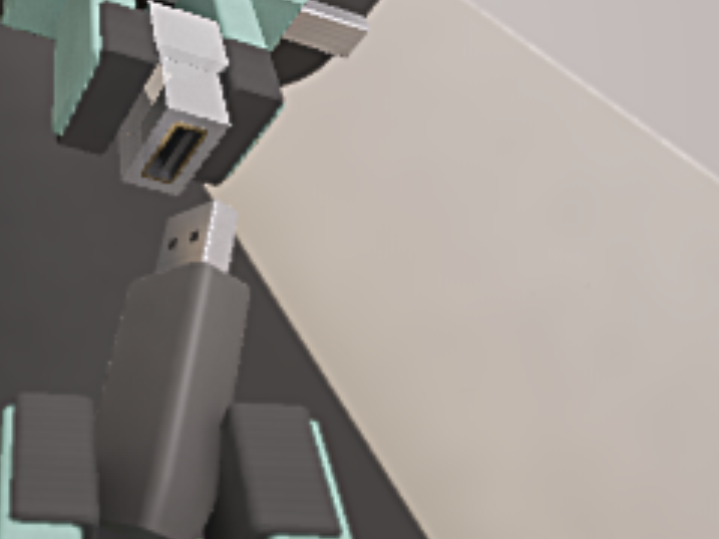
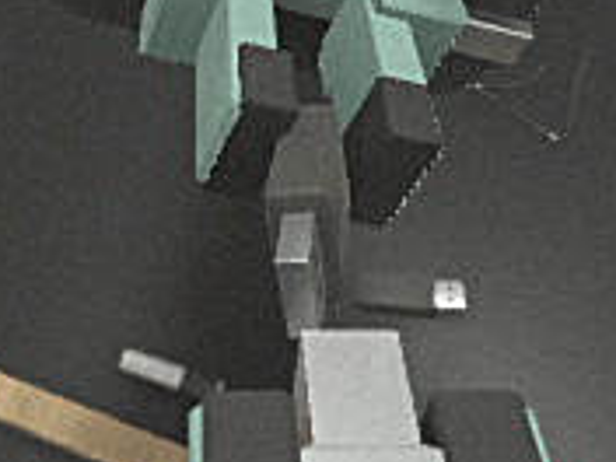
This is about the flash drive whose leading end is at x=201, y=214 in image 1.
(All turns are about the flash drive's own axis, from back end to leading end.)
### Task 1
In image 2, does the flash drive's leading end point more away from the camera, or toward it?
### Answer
toward
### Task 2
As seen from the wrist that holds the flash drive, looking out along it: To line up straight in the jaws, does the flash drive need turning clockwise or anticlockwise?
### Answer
anticlockwise
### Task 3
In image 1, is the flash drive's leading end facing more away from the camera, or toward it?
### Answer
away
